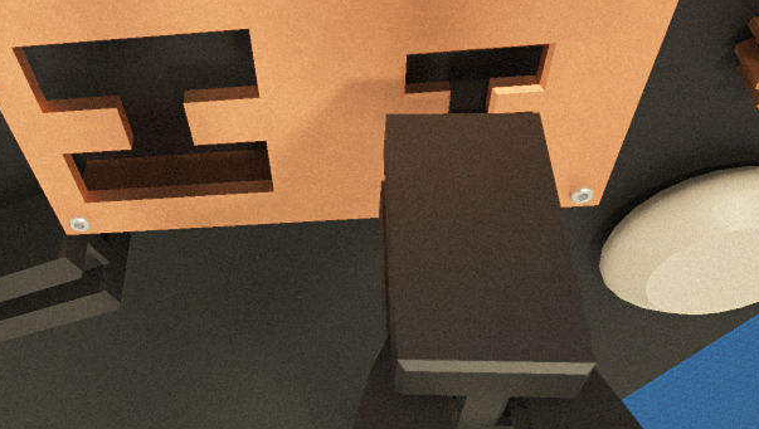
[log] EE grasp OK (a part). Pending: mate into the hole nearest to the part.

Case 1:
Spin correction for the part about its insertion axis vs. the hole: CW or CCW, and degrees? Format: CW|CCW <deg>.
CCW 2
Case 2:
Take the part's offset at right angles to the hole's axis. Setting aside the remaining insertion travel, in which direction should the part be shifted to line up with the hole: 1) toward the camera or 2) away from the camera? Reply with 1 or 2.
2
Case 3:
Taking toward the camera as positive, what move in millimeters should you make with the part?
-4.4 mm
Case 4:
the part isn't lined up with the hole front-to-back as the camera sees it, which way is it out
forward, toward the camera
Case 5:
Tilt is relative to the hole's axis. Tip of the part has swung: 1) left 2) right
2
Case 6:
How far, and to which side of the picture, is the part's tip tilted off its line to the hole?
2° to the right
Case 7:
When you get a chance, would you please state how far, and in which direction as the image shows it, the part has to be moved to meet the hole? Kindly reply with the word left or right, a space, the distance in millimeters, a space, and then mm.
right 5.8 mm
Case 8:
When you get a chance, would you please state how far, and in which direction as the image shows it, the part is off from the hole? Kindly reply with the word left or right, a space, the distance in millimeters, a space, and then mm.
left 5.8 mm
